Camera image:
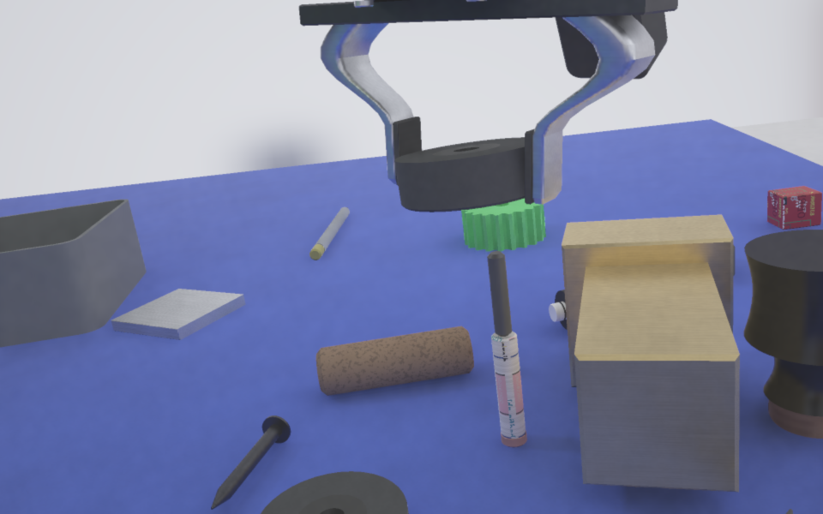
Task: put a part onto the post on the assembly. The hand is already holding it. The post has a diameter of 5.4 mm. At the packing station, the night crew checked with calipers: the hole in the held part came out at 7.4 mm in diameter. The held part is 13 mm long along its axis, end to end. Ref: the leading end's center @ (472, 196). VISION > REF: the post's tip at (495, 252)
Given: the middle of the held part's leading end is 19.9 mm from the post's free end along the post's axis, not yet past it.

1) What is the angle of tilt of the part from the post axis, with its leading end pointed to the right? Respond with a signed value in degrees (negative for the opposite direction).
1
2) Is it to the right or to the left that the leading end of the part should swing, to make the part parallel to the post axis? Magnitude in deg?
1° left
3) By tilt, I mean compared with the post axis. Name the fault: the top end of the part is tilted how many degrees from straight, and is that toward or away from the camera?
3 degrees away from the camera
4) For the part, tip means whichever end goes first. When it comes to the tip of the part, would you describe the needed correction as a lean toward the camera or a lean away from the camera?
Away
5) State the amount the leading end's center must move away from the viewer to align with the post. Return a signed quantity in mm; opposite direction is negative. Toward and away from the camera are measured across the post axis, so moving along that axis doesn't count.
7.7
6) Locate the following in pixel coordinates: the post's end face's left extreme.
(490, 253)
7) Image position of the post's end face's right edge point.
(501, 252)
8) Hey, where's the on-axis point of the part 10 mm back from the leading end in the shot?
(467, 161)
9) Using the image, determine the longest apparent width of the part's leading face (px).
144
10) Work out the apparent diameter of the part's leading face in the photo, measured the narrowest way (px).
24
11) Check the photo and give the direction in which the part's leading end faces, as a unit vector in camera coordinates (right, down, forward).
[0.15, 0.96, 0.24]
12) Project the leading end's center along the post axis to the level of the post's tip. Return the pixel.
(479, 262)
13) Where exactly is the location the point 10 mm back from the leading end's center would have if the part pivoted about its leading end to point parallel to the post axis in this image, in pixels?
(468, 161)
